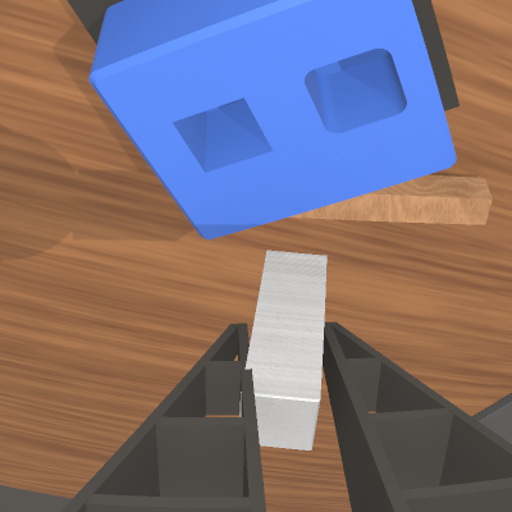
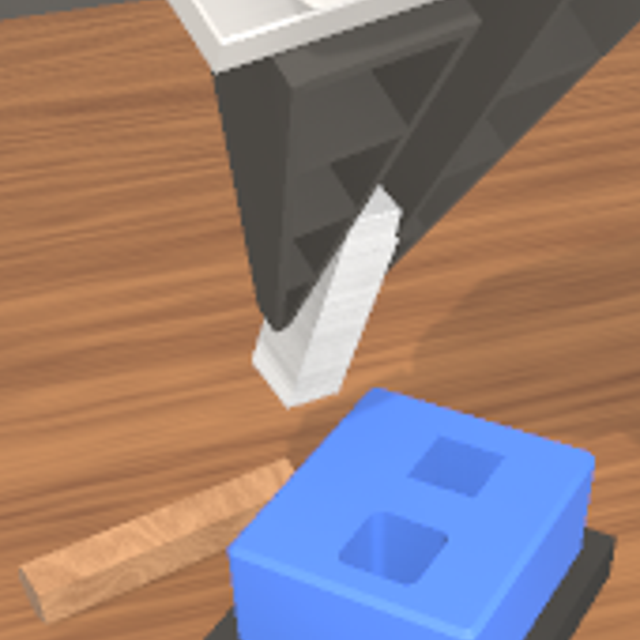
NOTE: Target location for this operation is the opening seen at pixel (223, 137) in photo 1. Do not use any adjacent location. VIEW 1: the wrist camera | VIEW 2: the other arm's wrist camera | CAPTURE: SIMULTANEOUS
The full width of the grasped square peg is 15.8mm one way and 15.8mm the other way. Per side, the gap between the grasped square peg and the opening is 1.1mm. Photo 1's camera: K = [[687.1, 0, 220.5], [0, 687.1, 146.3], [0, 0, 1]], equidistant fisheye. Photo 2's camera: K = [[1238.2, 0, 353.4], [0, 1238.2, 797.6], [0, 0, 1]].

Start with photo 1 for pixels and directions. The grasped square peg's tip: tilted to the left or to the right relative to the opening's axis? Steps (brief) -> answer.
Tip at (294, 276)
50 mm back along its center line: (278, 411)
If it were straight, that would be at (308, 451)
The difference has a component of 29.2 px to the left
At about 4.62 px/mm, that's 29.2 / 4.62 = 6.3 mm
Its back end leans asin(6.3 / 50) = 7° that way, so its tip points to the right
Answer: right
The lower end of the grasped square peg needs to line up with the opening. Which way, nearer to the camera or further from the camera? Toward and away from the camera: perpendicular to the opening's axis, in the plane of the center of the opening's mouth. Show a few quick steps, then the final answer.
Photo 1: tip at (294, 276), opening at (223, 137)
Photo 2: tip at (294, 378), opening at (456, 466)
Let g be the gap along the axis, d the offset away from photo 1's camera, and s the offset to the right in photo 1
s ≈ 15.8 mm
In photo 1 it looks 37.3 mm out along the axis: 0.67 g + 0.74 d - 0.05 s = 37.3
In photo 2 it looks -40.7 mm across the axis (right is positive): -0.73 d - 0.68 s = -40.7
Solving: g = 11.5 mm, d = 41.0 mm
Answer: nearer
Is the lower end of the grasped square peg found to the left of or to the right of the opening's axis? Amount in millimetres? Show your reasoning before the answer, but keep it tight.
Tip at (294, 276), opening at (223, 137)
Gap along the axis ≈ 11.6 mm
Pushed straight in, it lands at (291, 243)
Its miss has a component of 61.8 px to the right
Scale that way ≈ 3.91 px/mm
Offset = 61.8 / 3.91 = 15.8 mm
Answer: 15.8 mm right
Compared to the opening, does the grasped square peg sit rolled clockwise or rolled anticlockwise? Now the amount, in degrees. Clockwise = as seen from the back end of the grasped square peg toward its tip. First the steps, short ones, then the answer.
Across its tip, its midline runs from (265, 274) to (323, 279)
Matched to the opening, that would run from (267, 284) to (322, 269)
So it's rolled about 24° clockwise
Answer: 24° clockwise
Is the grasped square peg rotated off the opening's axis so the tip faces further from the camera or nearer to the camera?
further
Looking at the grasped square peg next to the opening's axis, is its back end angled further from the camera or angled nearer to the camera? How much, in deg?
19° nearer
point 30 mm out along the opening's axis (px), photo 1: (224, 235)
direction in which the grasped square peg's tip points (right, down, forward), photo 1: [0.15, -0.41, 0.90]
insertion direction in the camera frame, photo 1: [0.00, -0.68, 0.73]
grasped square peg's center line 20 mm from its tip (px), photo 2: (316, 314)
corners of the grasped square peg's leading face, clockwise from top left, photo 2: (251, 362), (302, 347), (337, 393), (286, 409)
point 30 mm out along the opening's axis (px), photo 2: (462, 355)
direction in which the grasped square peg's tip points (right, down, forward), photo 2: [-0.30, 0.45, 0.84]
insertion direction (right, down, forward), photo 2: [0.02, 0.61, 0.79]
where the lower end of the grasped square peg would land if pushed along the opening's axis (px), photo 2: (297, 418)
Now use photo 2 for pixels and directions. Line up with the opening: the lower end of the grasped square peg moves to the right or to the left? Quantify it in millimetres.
39.2 mm right
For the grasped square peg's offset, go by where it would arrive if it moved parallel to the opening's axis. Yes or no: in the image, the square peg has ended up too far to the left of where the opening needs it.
Yes
